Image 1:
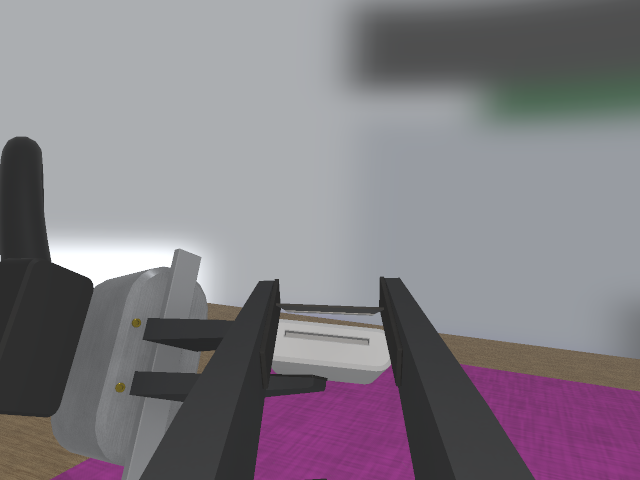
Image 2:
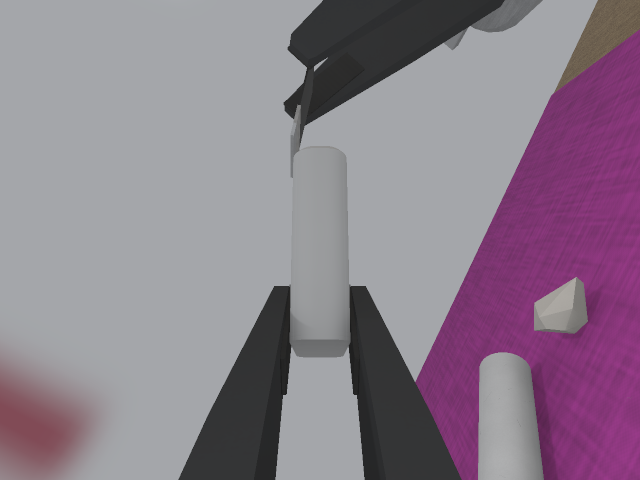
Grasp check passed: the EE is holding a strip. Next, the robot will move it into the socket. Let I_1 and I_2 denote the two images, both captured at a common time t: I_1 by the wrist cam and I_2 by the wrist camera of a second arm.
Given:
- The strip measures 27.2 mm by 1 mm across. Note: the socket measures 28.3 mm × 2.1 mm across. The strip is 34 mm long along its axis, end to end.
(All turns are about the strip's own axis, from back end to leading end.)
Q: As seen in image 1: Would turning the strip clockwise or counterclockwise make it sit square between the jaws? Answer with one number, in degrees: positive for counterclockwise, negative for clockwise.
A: 3

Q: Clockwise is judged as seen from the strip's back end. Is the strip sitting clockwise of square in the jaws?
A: Yes

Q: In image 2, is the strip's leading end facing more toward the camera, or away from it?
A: Toward

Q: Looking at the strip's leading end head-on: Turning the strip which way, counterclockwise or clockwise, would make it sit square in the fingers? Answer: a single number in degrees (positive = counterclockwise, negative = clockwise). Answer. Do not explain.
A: -3
